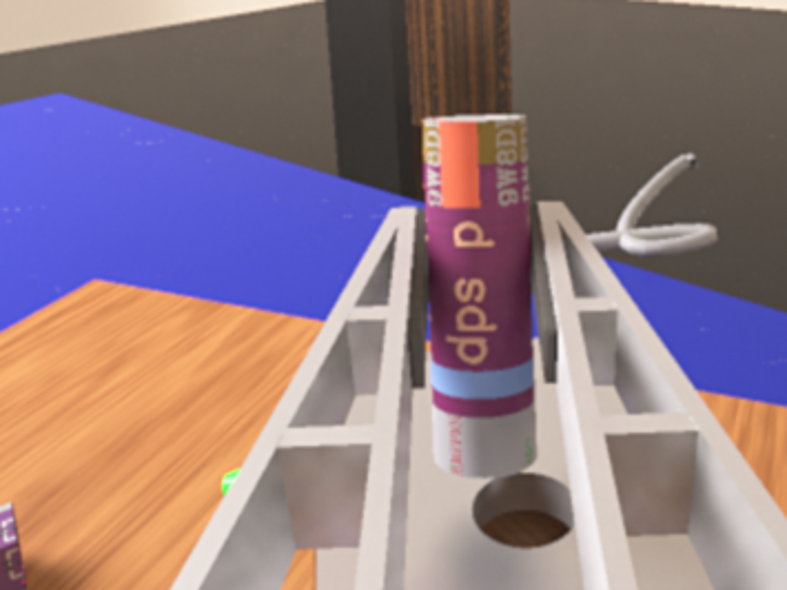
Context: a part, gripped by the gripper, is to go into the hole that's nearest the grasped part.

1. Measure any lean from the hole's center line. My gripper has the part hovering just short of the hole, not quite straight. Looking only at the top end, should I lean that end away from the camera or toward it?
Toward the camera.
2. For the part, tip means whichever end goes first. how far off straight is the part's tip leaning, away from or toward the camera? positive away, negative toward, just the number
-13.4°
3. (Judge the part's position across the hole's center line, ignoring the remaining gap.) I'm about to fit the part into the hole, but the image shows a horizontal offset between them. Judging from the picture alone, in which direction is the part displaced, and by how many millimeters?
Left, 5.9 mm.
